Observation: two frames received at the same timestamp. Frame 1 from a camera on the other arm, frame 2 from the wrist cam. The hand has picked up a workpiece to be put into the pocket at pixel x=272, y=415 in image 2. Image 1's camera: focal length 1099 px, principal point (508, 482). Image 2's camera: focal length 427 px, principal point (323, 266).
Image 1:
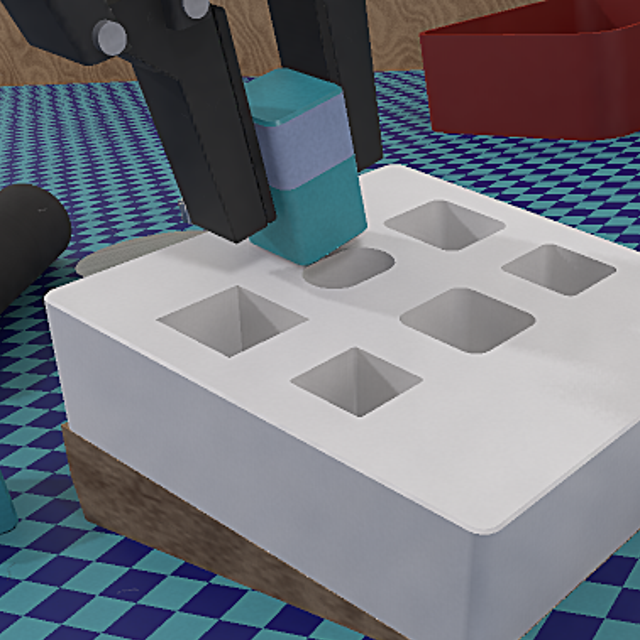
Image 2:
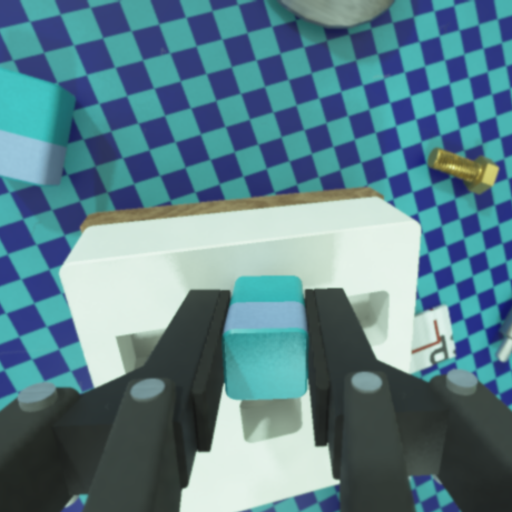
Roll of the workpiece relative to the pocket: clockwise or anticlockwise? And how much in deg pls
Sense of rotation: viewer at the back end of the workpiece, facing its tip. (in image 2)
Clockwise, 3 deg
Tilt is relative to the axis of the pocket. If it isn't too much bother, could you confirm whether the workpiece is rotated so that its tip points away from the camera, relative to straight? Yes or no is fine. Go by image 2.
Yes
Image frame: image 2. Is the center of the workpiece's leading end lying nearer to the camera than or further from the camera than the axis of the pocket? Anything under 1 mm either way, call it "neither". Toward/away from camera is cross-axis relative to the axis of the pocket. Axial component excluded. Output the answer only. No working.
Nearer
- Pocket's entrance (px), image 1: (468, 319)
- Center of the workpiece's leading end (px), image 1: (309, 235)
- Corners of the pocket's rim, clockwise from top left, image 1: (391, 319), (459, 284), (543, 319), (477, 358)
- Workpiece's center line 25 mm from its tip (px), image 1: (280, 110)
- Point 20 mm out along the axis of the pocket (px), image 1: (475, 210)
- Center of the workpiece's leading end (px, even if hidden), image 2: (269, 304)
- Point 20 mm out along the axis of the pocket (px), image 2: (285, 467)
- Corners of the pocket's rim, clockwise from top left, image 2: (238, 398), (300, 385), (302, 431), (244, 445)
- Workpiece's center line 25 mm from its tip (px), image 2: (266, 358)
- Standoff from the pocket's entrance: 1.9 mm
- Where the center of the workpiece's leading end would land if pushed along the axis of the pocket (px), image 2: (268, 301)
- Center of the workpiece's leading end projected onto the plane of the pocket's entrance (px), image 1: (309, 244)
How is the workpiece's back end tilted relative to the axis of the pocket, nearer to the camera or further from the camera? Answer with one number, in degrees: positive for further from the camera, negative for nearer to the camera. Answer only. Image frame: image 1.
-7
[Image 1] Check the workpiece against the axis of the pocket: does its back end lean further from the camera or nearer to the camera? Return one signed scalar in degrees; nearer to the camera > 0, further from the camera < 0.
7
